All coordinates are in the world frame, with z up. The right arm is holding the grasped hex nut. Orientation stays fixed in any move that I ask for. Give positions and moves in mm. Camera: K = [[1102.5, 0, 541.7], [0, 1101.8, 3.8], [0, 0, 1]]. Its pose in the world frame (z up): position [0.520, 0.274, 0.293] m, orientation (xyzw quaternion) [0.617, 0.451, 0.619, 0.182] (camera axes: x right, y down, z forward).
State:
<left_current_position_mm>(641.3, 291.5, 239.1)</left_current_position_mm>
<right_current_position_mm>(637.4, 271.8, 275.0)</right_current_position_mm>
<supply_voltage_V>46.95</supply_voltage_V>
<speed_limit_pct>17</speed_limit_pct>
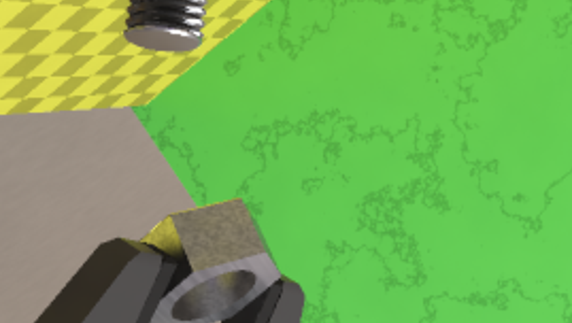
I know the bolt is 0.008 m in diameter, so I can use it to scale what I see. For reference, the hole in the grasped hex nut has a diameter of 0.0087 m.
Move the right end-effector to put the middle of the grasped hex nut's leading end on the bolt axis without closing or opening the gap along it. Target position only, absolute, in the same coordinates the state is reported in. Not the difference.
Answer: (632.5, 268.4, 272.3)
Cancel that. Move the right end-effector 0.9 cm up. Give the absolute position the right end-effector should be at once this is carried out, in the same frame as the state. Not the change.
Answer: (637.4, 271.8, 284.0)
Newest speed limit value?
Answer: 17%
